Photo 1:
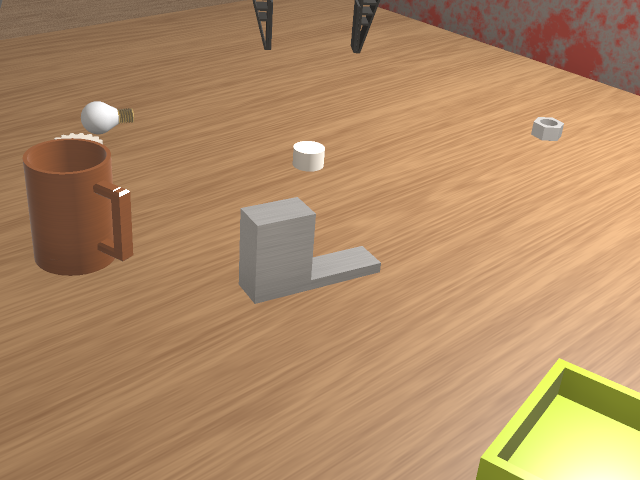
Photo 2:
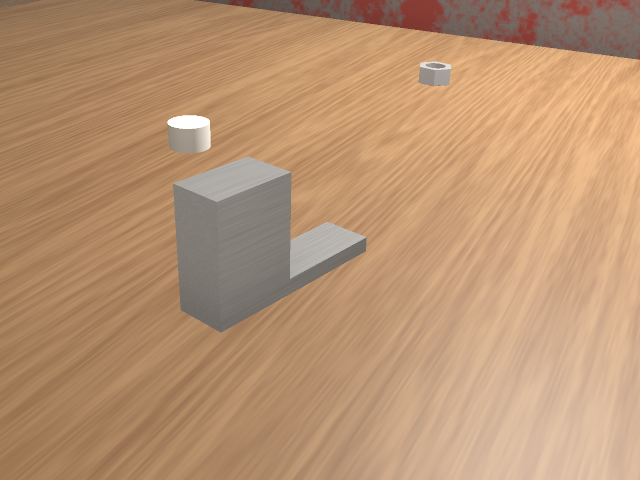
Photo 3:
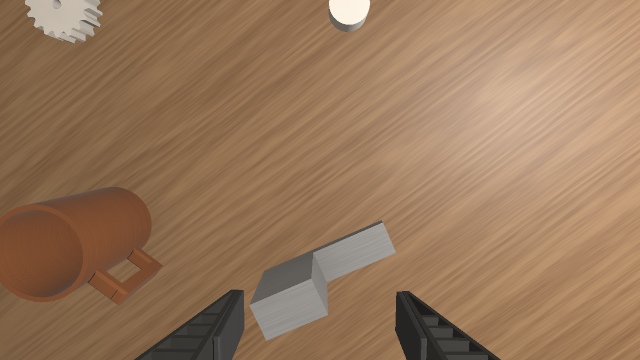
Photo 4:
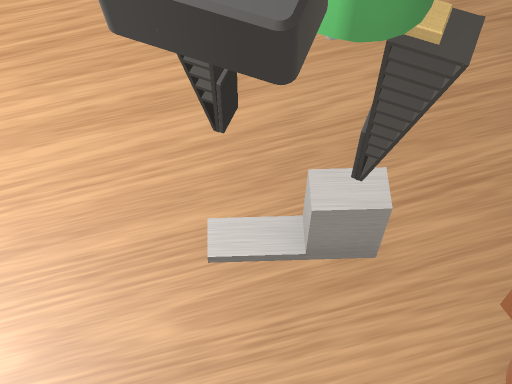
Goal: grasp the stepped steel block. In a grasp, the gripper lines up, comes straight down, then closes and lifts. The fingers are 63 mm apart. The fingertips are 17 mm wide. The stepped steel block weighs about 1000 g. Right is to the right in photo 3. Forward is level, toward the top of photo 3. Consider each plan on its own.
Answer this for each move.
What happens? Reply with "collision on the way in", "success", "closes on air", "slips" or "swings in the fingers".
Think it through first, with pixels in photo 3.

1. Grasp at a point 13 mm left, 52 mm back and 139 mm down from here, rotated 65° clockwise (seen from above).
Open fingertips: (288, 258) and (321, 326)
Their height above the table: 47 mm
Way in: clear.
The fingers overlap it by 25 mm from their tips.
Width at the pads: 30 mm
Once gripped, the pads press on it head-on.
Weight: about 1000 g
Center of mass: (302, 283), 2 mm horizontally from the middle of where it's gripped
The pads can hold that.
Answer: success

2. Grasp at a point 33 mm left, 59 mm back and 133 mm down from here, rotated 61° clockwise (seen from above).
Open fingertips: (259, 269) and (298, 336)
Their height above the table: 53 mm
Way in: clear.
The fingers overlap it by 19 mm from their tips.
Width at the pads: 31 mm
Once gripped, the pads press on it about 5° from head-on.
Weight: about 1000 g
Center of mass: (302, 283), 19 mm horizontally from the middle of where it's gripped
The pads can hold that.
Answer: success

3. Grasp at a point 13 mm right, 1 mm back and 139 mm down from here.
Open fingertips: (297, 229) and (376, 230)
Their height above the table: 47 mm
Way in: clear.
Between the pads: nothing. They close 22 mm to the side of it.
Answer: closes on air

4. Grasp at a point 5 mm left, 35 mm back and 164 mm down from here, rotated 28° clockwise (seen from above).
Open fingertips: (282, 243) and (346, 277)
Their height above the table: 22 mm
Way in: clear.
The fingers overlap it by 50 mm from their tips.
They meet a corner or a slope.
That's too steep for friction to hold.
Answer: slips

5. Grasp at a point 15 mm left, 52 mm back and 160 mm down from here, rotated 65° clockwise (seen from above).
Open fingertips: (287, 249) and (318, 312)
Their height above the table: 25 mm
Way in: clear.
The fingers overlap it by 46 mm from their tips.
Width at the pads: 30 mm
Once gripped, the pads press on it head-on.
Weight: about 1000 g
Center of mass: (302, 283), 0 mm horizontally from the middle of where it's gripped
The pads can hold that.
Answer: success

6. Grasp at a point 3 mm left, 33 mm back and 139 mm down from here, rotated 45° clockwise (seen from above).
Open fingertips: (288, 241) and (343, 295)
Their height above the table: 46 mm
Way in: clear.
The fingers overlap it by 25 mm from their tips.
They meet a corner or a slope.
That's too steep for friction to hold.
Answer: slips
